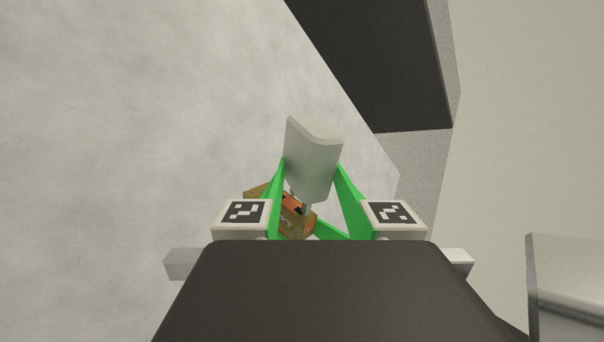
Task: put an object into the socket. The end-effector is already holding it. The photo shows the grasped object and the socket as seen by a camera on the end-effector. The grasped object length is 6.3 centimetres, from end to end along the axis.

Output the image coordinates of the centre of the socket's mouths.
(289, 202)

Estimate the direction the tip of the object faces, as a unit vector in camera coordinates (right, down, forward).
[-0.16, 0.84, 0.52]

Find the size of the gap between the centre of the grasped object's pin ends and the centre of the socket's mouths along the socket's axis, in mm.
1.8 mm

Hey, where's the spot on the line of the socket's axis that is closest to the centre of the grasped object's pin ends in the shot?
(289, 201)

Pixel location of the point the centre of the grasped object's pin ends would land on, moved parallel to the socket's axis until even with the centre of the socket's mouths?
(298, 205)

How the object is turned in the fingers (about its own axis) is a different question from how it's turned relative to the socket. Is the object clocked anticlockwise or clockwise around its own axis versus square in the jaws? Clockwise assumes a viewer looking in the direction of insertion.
anticlockwise

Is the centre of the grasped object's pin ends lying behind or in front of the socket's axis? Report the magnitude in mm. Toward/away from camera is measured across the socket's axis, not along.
in front, 1.3 mm

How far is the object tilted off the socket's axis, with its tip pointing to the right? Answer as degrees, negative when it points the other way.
-3

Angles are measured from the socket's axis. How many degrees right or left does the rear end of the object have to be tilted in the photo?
3° left.

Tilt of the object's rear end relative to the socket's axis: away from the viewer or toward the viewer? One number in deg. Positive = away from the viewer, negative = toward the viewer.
-2

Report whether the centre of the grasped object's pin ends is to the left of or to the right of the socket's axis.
right

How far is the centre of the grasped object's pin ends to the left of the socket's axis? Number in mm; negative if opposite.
-7.0

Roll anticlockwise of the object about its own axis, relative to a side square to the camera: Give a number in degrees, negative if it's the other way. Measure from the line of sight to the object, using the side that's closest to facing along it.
32

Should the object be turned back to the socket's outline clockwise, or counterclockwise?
counterclockwise

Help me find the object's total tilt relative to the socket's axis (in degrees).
3 degrees
